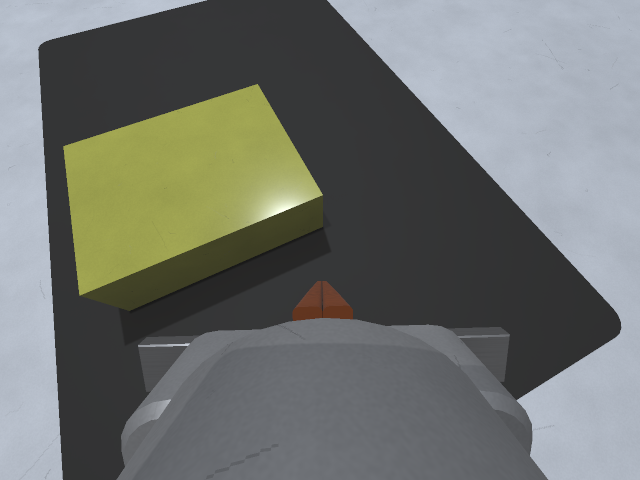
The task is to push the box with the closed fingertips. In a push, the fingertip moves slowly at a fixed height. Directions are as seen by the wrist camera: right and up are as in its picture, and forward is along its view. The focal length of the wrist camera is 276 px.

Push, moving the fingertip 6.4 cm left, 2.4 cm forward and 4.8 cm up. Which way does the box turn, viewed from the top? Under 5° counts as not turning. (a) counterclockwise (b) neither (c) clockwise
b
